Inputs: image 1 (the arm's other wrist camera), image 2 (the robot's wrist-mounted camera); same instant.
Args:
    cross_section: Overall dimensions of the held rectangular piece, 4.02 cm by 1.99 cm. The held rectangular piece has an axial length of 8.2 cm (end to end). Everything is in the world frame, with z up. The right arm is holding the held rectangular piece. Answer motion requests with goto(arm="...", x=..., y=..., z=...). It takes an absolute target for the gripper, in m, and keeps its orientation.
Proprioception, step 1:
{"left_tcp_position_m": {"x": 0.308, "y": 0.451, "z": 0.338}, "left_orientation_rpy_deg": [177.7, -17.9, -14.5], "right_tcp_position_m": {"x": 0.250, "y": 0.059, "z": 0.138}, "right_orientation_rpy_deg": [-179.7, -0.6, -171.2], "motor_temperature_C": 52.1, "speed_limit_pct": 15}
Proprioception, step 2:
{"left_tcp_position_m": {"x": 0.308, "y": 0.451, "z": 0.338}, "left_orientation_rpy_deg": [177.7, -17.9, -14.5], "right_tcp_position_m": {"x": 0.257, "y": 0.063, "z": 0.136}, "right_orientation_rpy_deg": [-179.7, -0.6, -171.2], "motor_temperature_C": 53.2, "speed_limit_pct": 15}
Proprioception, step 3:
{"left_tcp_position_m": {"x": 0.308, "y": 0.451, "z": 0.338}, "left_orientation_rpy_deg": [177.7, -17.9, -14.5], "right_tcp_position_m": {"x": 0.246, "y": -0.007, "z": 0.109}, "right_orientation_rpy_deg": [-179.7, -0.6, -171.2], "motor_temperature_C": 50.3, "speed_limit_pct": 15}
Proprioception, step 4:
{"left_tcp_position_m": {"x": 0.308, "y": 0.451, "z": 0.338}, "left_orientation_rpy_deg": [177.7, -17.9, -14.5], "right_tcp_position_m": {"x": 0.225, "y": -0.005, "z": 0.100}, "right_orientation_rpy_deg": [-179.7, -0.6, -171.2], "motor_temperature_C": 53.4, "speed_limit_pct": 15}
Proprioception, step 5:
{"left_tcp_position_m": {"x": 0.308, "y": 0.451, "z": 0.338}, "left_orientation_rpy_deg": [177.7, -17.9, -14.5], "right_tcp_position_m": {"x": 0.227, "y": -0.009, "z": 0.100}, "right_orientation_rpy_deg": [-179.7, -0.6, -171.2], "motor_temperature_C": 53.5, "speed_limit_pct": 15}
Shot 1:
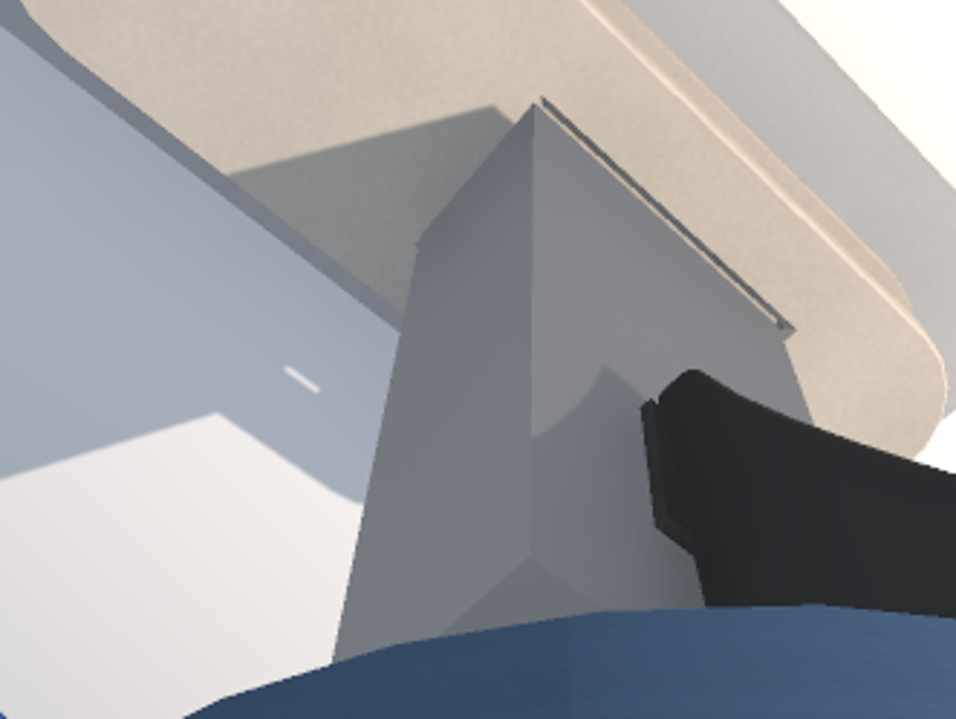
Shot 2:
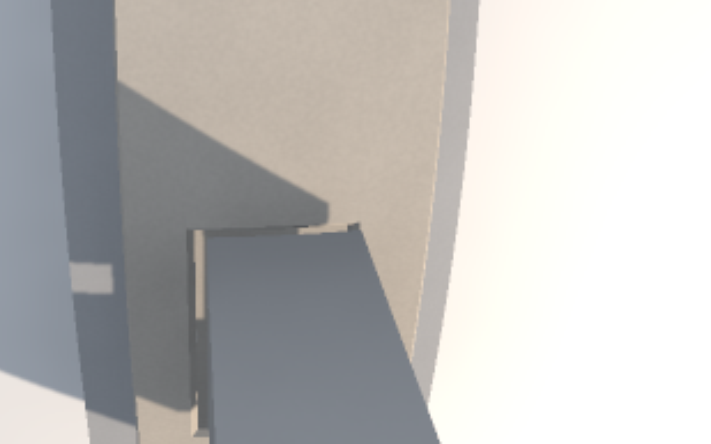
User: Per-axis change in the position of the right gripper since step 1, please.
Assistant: {"x": -0.023, "y": -0.068, "z": -0.038}

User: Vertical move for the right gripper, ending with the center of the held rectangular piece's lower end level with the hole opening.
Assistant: goto(arm="right", x=0.227, y=-0.009, z=0.097)

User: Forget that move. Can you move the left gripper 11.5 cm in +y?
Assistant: goto(arm="left", x=0.308, y=0.566, z=0.338)
